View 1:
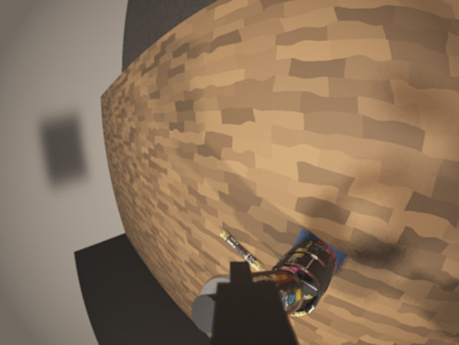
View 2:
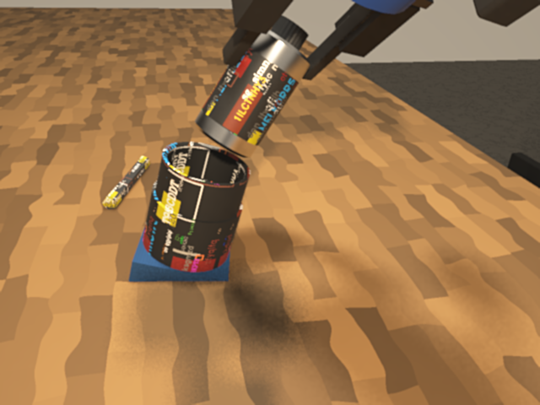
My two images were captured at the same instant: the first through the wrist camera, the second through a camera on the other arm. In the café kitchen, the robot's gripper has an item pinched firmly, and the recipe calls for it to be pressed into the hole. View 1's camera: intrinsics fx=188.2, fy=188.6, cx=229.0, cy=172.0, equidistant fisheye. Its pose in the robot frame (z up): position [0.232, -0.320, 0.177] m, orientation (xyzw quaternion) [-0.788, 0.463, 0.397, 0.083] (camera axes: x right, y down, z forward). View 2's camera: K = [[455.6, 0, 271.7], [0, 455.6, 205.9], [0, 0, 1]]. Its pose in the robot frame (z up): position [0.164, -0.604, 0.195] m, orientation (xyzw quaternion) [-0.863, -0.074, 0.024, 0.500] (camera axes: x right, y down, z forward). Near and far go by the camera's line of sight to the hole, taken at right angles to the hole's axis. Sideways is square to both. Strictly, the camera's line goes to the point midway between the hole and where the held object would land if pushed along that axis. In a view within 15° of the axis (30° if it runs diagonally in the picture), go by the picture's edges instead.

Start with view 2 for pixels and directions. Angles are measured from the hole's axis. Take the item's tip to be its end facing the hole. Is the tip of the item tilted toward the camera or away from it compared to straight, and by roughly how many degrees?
Toward the camera, 13°

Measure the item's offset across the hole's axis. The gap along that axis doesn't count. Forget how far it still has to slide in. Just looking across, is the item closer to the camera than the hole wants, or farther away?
farther away

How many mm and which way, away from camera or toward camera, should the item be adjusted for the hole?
5.2 mm toward the camera.

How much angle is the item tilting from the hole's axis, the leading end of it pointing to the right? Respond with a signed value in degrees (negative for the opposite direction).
-17

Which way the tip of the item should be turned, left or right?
It should be turned to the right.
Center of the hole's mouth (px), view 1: (289, 291)
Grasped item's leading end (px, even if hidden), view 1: (281, 292)
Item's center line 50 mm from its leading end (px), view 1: (245, 304)
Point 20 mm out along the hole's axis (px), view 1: (279, 303)
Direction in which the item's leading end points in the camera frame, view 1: [0.65, 0.36, 0.67]
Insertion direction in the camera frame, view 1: [0.65, 0.00, 0.76]
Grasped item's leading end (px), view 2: (221, 141)
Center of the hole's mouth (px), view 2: (207, 161)
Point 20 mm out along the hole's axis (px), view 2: (214, 133)
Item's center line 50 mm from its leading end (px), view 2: (264, 73)
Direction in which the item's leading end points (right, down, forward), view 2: [-0.55, 0.81, 0.21]
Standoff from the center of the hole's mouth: 14.4 mm
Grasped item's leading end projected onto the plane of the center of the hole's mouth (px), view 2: (216, 160)
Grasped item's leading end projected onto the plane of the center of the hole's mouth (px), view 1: (288, 284)
